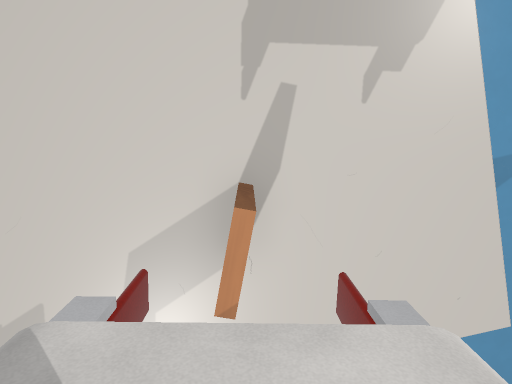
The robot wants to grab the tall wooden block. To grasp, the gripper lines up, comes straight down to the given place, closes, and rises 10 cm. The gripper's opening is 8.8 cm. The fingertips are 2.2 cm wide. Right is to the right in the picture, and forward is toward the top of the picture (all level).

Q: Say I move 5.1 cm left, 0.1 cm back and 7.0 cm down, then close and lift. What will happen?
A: A finger hits the tall wooden block on the way in.

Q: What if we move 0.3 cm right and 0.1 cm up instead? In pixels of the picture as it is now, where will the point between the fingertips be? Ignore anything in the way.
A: (250, 293)

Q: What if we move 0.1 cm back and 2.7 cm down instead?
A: (244, 270)

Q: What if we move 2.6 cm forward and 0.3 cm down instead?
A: (243, 235)

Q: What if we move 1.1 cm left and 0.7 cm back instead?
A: (221, 306)

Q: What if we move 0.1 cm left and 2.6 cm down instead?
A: (243, 269)

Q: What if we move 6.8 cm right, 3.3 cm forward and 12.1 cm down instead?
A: (328, 185)

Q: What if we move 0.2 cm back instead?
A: (243, 296)

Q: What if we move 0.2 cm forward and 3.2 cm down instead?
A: (244, 262)
